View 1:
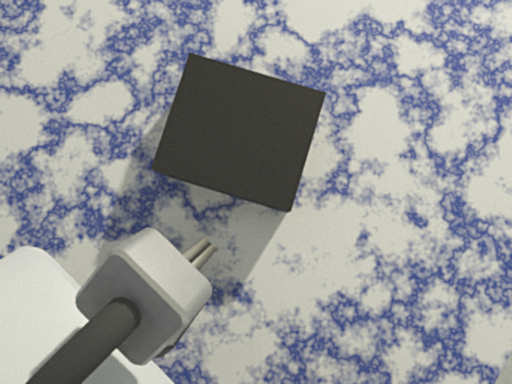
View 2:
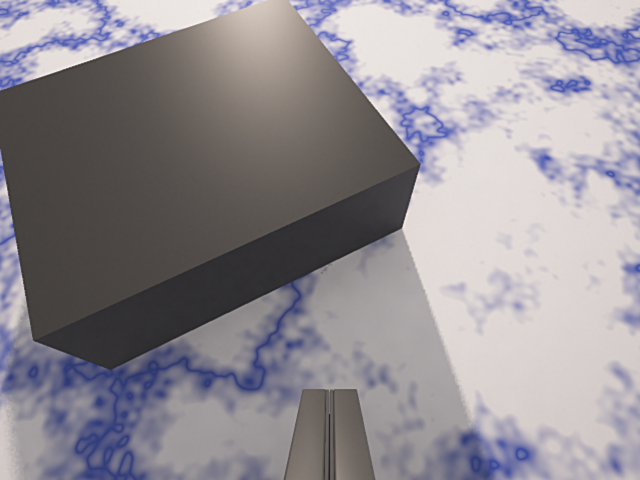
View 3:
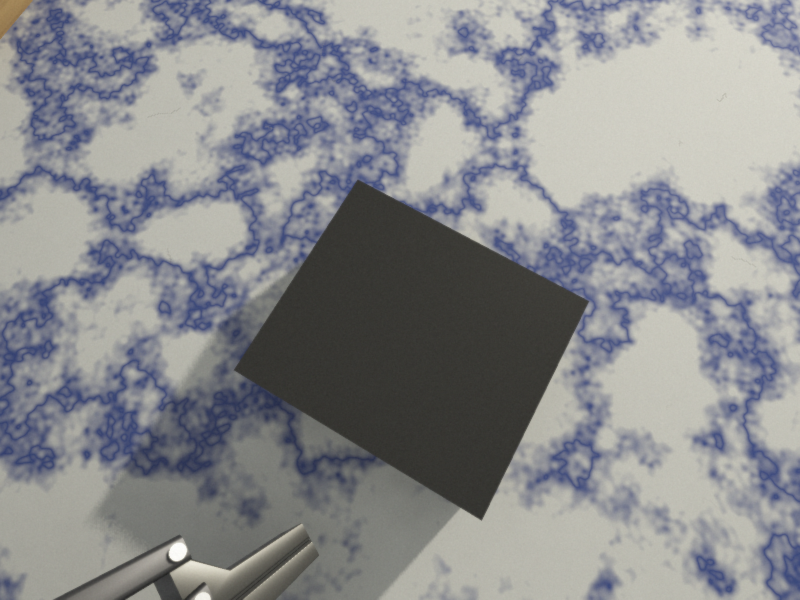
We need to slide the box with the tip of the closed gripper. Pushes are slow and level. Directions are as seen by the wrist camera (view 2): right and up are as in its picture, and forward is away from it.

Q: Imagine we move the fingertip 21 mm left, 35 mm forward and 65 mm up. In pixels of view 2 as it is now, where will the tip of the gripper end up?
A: (262, 168)

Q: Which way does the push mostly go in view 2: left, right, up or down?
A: up

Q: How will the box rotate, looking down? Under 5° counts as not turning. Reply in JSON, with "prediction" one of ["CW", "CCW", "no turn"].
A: {"prediction": "CCW"}

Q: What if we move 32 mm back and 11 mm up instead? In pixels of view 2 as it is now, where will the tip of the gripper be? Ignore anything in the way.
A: (335, 450)
